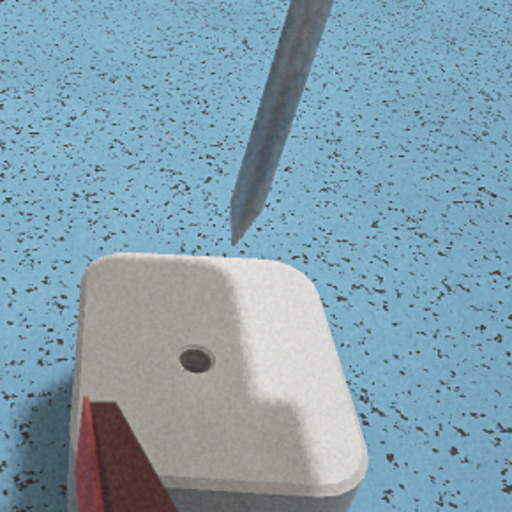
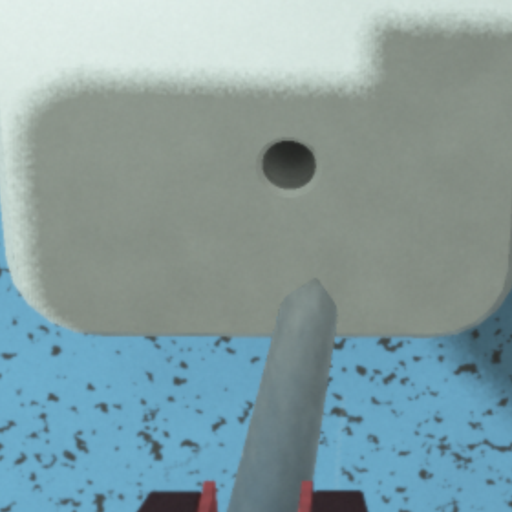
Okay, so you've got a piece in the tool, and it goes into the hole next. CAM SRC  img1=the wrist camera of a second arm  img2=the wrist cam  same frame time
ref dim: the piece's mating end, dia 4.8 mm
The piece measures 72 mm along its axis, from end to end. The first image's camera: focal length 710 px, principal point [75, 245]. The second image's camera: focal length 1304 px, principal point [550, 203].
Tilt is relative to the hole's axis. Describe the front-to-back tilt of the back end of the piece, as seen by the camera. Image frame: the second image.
Leaning toward the camera

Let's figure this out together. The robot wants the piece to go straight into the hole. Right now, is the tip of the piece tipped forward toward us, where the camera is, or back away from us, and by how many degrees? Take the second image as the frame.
Back away from us, 5.3 degrees.

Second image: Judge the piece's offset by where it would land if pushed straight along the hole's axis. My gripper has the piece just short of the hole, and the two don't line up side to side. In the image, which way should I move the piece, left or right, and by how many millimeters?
Left, 4 mm

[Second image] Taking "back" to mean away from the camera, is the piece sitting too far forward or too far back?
too far forward

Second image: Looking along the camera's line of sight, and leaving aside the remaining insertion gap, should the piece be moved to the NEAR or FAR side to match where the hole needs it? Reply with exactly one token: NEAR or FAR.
FAR

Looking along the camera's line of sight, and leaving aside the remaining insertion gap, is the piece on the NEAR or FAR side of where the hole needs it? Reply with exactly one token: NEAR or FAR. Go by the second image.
NEAR

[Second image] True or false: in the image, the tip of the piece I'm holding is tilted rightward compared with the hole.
True

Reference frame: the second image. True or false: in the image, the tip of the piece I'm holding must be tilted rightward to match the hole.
False

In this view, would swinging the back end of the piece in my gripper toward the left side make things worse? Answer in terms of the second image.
Yes
